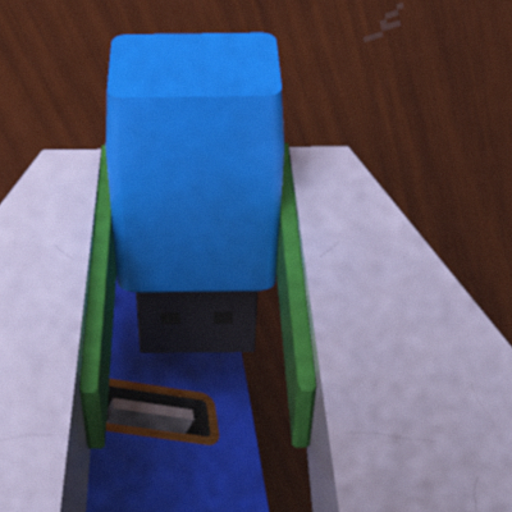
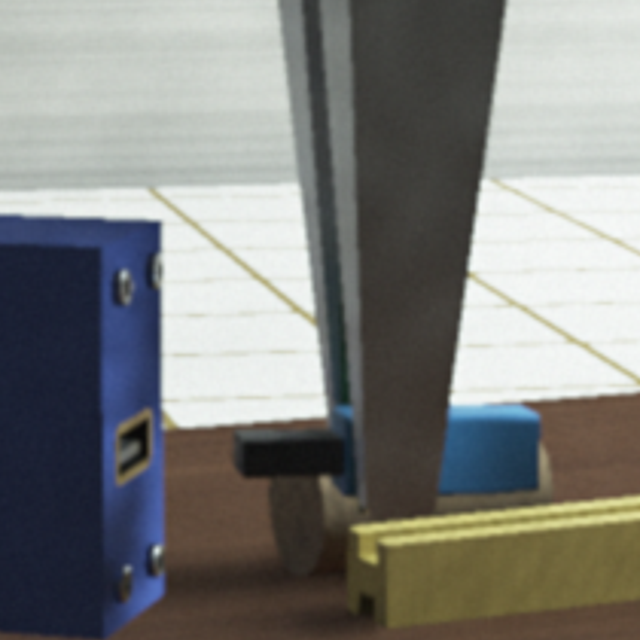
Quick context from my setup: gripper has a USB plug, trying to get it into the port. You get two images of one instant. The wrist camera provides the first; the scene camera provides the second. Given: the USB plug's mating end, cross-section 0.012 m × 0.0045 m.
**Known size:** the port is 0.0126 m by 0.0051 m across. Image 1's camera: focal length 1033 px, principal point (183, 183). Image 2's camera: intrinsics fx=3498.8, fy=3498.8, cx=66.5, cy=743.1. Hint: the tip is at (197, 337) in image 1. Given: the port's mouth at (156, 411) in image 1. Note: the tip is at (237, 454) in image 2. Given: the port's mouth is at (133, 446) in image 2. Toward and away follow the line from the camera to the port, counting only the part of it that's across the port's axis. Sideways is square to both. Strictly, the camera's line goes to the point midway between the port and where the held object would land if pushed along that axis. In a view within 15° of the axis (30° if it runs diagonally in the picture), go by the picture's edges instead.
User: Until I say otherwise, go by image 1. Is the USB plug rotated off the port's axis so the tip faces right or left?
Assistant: Right

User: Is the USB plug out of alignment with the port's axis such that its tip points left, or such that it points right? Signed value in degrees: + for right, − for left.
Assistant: 19

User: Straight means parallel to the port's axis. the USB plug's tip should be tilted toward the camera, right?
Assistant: yes

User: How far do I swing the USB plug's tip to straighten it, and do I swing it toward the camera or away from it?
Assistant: 10°, toward the camera

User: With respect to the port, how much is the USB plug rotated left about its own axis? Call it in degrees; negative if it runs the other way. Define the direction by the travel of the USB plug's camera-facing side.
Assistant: 5

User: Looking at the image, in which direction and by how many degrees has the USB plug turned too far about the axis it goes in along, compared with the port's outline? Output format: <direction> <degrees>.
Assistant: clockwise 5
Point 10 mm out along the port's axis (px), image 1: (187, 355)
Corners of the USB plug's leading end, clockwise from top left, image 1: (140, 321), (253, 320), (255, 353), (139, 354)
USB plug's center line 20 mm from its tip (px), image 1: (195, 197)
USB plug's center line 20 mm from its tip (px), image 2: (404, 450)
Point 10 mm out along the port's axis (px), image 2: (213, 451)
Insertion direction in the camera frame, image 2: [-0.95, -0.08, 0.30]
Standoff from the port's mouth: 12.9 mm
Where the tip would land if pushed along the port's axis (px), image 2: (133, 448)
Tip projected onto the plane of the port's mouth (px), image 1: (156, 409)
